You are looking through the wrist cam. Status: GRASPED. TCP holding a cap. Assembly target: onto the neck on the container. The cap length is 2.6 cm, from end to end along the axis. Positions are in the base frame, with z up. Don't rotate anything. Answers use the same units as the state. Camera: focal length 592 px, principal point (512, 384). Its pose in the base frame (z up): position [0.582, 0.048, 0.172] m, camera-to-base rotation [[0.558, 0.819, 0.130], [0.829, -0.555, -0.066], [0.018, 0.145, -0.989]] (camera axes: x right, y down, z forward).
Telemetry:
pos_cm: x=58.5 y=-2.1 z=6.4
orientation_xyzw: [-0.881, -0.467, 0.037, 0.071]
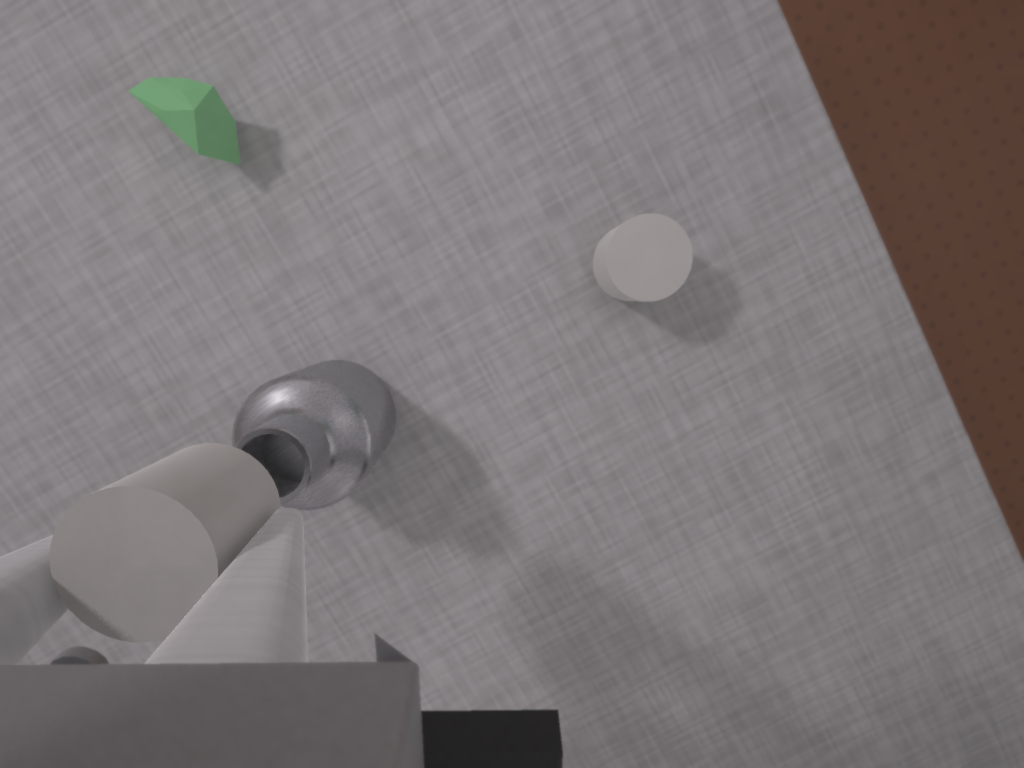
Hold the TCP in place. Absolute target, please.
x=58.5 y=-2.1 z=6.4

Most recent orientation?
[-0.881, -0.467, 0.037, 0.071]
